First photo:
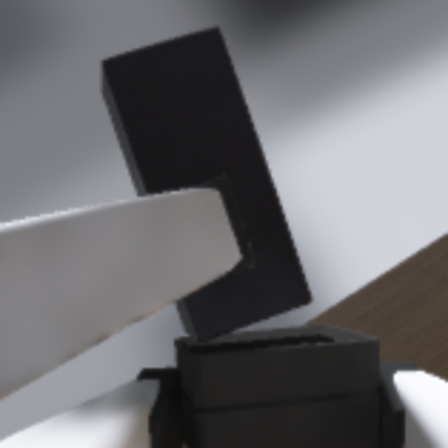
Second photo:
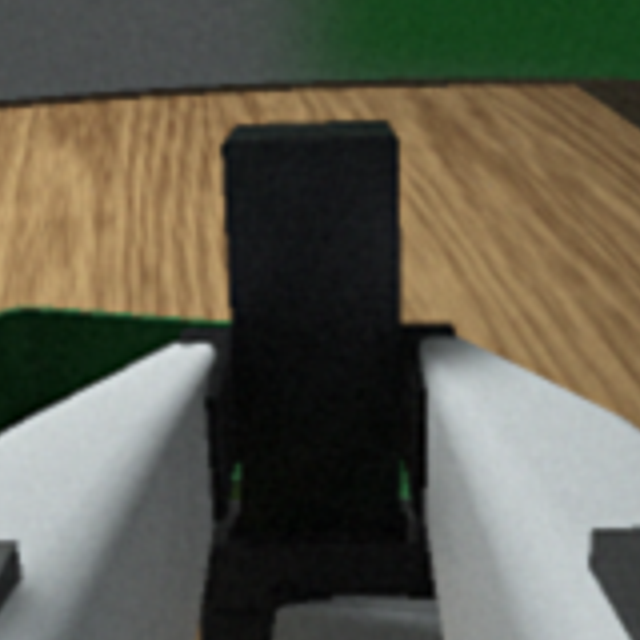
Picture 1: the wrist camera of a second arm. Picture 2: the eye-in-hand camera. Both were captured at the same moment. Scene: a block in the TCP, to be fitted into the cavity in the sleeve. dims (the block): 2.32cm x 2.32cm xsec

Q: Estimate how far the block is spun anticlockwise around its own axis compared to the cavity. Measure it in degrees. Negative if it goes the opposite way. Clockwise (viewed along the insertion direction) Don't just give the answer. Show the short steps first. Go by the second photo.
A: Across its tip, its midline runs from [249, 500] to [394, 497]
Matched to the cavity, that would run from [249, 500] to [394, 497]
So it's rolled about 0°
Final answer: 0
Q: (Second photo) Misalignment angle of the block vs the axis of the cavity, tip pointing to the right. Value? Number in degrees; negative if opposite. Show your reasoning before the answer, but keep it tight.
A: Tip at [322, 499]
50 mm back along its center line: [312, 174]
If it were straight, that would be at [317, 172]
The difference has a component of 5.1 px to the left
At about 6.85 px/mm, that's 5.1 / 6.85 = 0.7 mm
Its tail end leans asin(0.7 / 50) = 1° that way, so its tip points to the right
Final answer: 1
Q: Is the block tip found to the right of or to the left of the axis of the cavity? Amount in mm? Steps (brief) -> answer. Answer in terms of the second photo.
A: Tip at [322, 499], cavity at [321, 519]
Gap along the axis ≈ 4.1 mm
Pushed straight in, it lands at [322, 525]
Its miss has a component of 0.8 px to the right
Scale that way ≈ 6.37 px/mm
Offset = 0.8 / 6.37 = 0.1 mm
Final answer: Right, 0.1 mm
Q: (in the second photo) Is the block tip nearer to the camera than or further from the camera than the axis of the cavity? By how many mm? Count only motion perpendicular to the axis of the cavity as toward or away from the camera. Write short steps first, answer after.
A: The second photo: tip at [322, 499], cavity at [321, 519]
The first photo: tip at [246, 319], cavity at [268, 337]
Let g be the gap along the axis, d the offset away from the second photo's camera, and s the offset to the right in the second photo
s ≈ 0.1 mm
In the second photo it looks 3.1 mm out along the axis: 0.98 g + 0.2 d = 3.1
In the first photo it looks -4.3 mm across the axis (right is positive): 0.98 d + 0.21 s = -4.3
Solving: g = 4.1 mm, d = -4.4 mm
Final answer: Nearer, 4.4 mm
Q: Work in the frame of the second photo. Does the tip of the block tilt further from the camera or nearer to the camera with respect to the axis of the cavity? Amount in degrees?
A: Further, 15 degrees
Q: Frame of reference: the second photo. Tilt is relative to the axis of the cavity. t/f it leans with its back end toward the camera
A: true
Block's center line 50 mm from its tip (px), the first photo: [165, 86]
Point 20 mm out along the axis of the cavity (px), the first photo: [262, 239]
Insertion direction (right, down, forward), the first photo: [0.07, 0.98, 0.19]
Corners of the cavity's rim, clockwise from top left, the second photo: [236, 503], [407, 501], [422, 538], [219, 539]
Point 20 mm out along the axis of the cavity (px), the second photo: [320, 393]
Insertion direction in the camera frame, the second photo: [0.02, 1.00, 0.10]
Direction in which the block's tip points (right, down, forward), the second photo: [0.04, 0.94, 0.34]
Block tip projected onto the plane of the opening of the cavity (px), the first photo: [247, 339]
